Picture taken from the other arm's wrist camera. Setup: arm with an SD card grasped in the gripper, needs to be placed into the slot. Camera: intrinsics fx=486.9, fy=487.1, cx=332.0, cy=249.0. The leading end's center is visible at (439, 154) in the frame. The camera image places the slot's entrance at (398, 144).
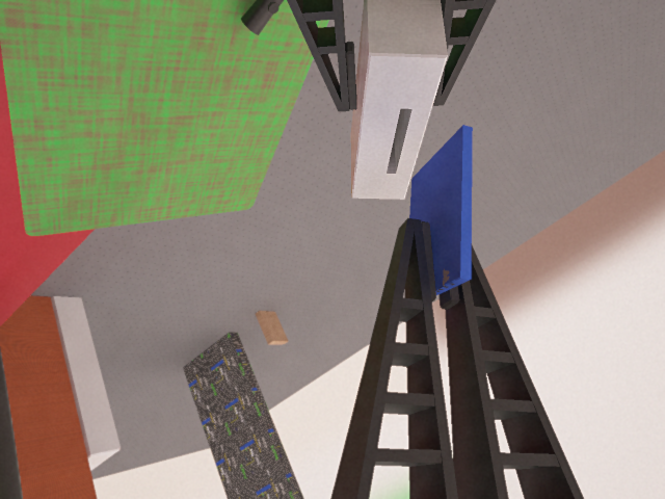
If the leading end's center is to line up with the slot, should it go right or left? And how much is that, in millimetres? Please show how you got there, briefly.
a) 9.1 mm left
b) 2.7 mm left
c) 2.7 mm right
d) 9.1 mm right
Leading end at (439, 154), slot at (398, 144)
Gap along the axis ≈ 9.6 mm
Pushed straight in, it lands at (435, 120)
Its miss has a component of 39.2 px right
Scale that way ≈ 4.29 px/mm
Offset = 39.2 / 4.29 = 9.1 mm
Answer: a
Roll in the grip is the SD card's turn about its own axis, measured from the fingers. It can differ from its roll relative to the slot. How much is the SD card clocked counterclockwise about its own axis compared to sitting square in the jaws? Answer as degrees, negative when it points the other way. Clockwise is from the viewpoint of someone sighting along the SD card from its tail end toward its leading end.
0
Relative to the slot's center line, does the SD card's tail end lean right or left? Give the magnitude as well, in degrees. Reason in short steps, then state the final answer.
Leading end at (439, 154)
20 mm back along its center line: (436, 238)
If it were straight, that would be at (447, 234)
The difference has a component of 11.8 px left
At about 5.01 px/mm, that's 11.8 / 5.01 = 2.4 mm
Its tail end leans asin(2.4 / 20) = 7° that way, so its leading end points right
Answer: Left, 7 degrees
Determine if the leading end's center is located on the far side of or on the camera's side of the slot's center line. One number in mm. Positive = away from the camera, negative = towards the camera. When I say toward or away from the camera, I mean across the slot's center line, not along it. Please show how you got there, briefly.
Leading end at (439, 154), slot at (398, 144)
Gap along the axis ≈ 9.6 mm
Pushed straight in, it lands at (435, 120)
Its miss has a component of 18.3 px towards the camera
Scale that way ≈ 2.75 px/mm
Offset = 18.3 / 2.75 = 6.7 mm
Answer: -6.7
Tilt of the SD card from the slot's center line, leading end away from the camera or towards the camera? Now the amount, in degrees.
Towards, 5 degrees
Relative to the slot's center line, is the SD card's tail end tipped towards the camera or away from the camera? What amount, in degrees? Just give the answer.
Away, 5 degrees
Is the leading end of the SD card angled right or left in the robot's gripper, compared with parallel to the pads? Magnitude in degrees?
Right, 4 degrees
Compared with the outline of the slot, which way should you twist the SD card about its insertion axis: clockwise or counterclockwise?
Twist it counterclockwise.
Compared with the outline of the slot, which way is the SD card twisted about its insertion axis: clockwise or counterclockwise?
It's twisted clockwise.
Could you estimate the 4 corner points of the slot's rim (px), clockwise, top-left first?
(400, 108), (412, 108), (396, 173), (386, 173)
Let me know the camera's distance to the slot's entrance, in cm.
12.3 cm
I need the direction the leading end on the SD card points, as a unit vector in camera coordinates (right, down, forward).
[0.11, -0.93, 0.35]
